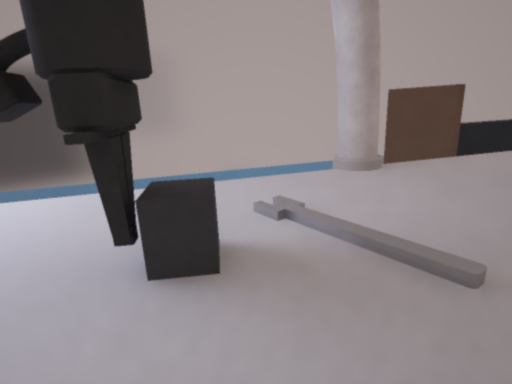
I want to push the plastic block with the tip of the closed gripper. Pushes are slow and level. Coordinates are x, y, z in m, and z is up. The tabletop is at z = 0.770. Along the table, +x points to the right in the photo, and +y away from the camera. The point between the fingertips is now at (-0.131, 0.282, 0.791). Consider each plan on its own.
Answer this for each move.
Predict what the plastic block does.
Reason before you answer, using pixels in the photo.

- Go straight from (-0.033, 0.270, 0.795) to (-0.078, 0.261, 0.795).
Center of mass: (183, 224)
Path: (246, 238) to (186, 245)
Looking along the push, its line passes 0.027 m left of the center of mass.
Pushing on the left turns it clockwise.
Answer: It slides, and turns clockwise by about 25° (seen from above).

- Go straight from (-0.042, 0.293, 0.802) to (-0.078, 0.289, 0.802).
Center of mass: (183, 224)
Path: (236, 220) to (191, 223)
Looking along the push, its line passes 0.001 m right of the center of mass.
That leaves almost no lever to turn it.
Answer: It slides along with almost no turn.

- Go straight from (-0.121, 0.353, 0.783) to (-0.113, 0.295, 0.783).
Center of mass: (183, 224)
Path: (164, 219) to (154, 242)
Looking along the push, its line passes 0.027 m right of the center of mass.
Pushing on the right turns it counterclockwise.
Answer: It slides, and turns counterclockwise by about 35° (seen from above).
